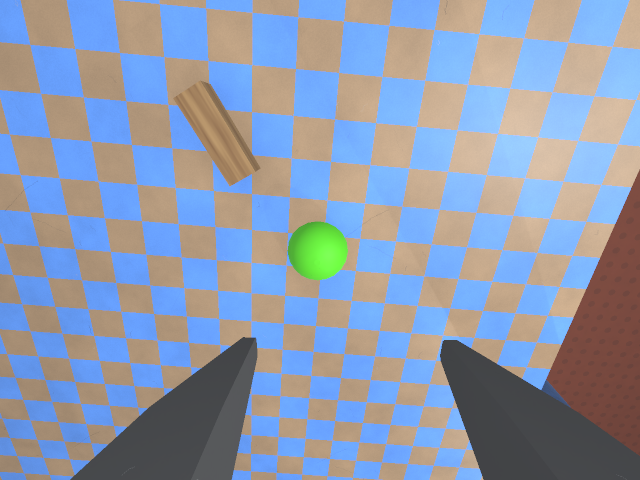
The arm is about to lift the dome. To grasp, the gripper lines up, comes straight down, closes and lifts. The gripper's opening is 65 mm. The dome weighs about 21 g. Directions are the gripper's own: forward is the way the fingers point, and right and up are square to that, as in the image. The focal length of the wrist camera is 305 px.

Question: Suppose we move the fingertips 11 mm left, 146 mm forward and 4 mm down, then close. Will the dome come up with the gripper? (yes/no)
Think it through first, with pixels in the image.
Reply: Open fingertips: (280, 227) and (361, 228)
Their height above the table: 9 mm
Way in: clear.
The fingers overlap it by 8 mm from their tips.
They meet a corner or a slope.
That's too steep for friction to hold.
Answer: no
